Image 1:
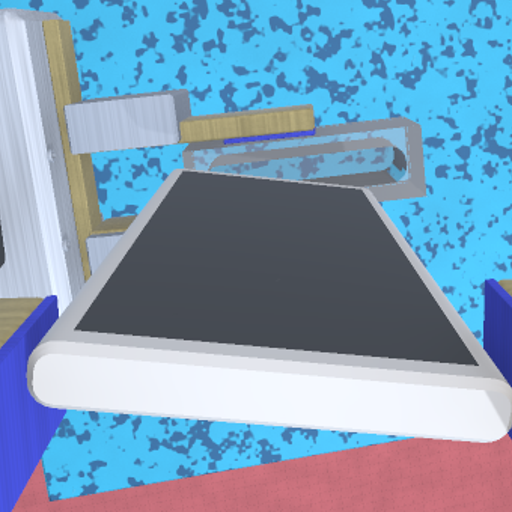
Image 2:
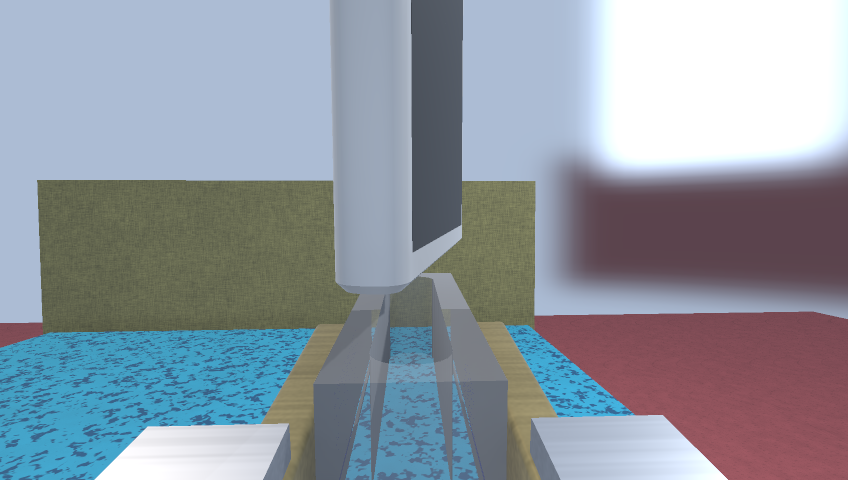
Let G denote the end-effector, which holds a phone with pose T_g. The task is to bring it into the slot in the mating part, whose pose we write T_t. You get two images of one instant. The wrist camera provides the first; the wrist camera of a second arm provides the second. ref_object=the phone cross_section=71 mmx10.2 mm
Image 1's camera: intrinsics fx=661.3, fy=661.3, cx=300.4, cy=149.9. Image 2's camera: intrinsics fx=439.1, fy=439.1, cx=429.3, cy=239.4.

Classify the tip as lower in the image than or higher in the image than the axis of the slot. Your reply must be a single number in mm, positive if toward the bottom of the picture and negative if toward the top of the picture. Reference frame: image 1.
3
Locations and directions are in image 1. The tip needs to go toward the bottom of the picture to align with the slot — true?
no
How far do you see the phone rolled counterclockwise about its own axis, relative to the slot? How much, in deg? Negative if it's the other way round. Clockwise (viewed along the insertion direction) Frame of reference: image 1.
-13
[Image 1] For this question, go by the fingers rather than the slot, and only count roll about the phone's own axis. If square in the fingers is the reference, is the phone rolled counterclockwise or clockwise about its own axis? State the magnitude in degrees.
clockwise, 8°
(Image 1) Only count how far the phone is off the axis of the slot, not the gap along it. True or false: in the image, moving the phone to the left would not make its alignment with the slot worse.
False
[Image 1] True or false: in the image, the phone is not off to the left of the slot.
False
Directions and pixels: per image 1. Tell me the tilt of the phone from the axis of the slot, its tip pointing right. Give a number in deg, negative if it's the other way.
0
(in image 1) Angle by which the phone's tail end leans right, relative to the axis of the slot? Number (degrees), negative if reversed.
0
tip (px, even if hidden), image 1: [271, 191]
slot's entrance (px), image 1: [306, 174]
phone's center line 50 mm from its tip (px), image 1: [272, 230]
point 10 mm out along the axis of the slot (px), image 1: [307, 180]
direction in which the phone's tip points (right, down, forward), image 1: [-0.05, -0.15, 0.99]
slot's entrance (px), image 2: [411, 304]
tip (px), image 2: [420, 258]
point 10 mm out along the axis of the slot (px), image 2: [410, 263]
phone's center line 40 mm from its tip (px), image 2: [419, 55]
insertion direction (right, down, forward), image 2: [0.00, 1.00, 0.10]
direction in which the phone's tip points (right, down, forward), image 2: [0.00, 1.00, 0.10]
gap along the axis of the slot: 13 mm
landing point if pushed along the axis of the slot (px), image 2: [420, 320]
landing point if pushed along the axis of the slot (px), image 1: [271, 183]
